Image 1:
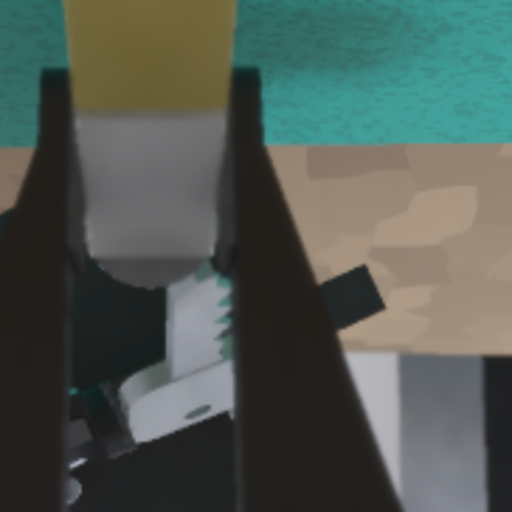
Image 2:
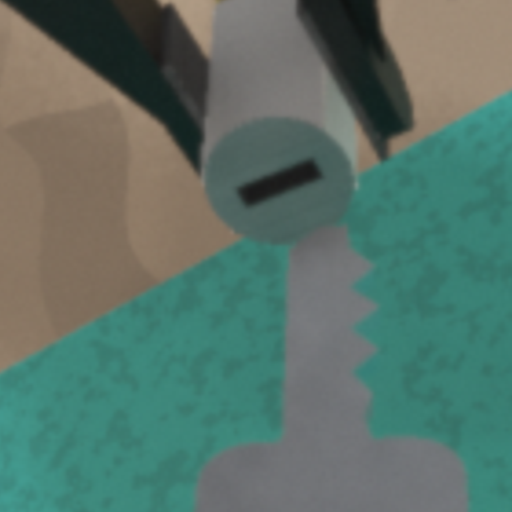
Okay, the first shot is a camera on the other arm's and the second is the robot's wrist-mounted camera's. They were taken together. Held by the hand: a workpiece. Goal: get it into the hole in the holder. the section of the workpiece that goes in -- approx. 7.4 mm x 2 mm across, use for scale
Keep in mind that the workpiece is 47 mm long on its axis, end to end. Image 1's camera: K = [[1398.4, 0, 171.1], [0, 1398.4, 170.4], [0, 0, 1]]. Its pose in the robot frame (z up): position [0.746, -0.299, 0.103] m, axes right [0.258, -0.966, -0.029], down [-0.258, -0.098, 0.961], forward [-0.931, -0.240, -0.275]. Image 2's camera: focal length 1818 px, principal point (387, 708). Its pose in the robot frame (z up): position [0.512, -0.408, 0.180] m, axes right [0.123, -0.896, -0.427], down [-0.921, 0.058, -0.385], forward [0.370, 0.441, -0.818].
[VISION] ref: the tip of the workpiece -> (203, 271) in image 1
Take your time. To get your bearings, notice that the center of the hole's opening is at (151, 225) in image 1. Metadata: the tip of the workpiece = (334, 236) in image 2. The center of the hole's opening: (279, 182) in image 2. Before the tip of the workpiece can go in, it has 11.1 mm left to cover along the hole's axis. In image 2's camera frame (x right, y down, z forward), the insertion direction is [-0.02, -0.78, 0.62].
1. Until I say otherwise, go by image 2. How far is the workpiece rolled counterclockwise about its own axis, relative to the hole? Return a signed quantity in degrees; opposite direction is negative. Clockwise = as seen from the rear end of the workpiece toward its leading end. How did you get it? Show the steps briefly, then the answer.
Across its leading end, its midline runs from (321, 236) to (347, 235)
Matched to the hole, that would run from (322, 240) to (346, 231)
So it's rolled about 22° clockwise
=> -22
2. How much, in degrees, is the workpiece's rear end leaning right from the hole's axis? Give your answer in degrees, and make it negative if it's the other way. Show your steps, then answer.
Leading end at (334, 236)
30 mm back along its center line: (332, 483)
If it were straight, that would be at (335, 488)
The difference has a component of 3.5 px left
At about 13.54 px/mm, that's 3.5 / 13.54 = 0.3 mm
Its rear end leans asin(0.3 / 30) = 1° that way, so its leading end points right
=> -1
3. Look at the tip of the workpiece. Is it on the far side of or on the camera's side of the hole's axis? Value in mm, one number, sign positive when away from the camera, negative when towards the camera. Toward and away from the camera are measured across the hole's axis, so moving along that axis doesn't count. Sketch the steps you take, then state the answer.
Image 2: leading end at (334, 236), hole at (279, 182)
Image 1: leading end at (203, 271), hole at (151, 225)
Let g be the gap along the axis, d the offset away from image 2's camera, and s the offset to the right in image 2
s ≈ 4.8 mm
In image 2 it looks 4.1 mm out along the axis: 0.58 g + 0.81 d - 0.02 s = 4.1
In image 1 it looks 5.0 mm out along the axis: 0.42 g - 0.81 d - 0.4 s = 5.0
Solving: g = 11.1 mm, d = -2.8 mm
=> -2.8
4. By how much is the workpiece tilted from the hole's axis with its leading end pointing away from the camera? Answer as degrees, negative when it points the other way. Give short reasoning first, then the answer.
If it were straight, the workpiece would be seen about 37° from end-on
It's seen about 36° from end-on
Its rear end leans 37 - 36 = 1° towards the camera, so its leading end points away from the camera
=> +1
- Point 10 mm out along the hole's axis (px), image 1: (151, 265)
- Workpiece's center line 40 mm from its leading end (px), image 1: (194, 396)
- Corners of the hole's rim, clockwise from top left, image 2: (234, 188), (312, 156), (324, 177), (246, 208)
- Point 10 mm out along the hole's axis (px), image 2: (277, 253)
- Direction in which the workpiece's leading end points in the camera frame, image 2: [-0.01, -0.77, 0.63]
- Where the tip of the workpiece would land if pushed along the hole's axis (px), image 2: (333, 157)
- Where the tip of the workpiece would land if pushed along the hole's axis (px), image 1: (206, 228)
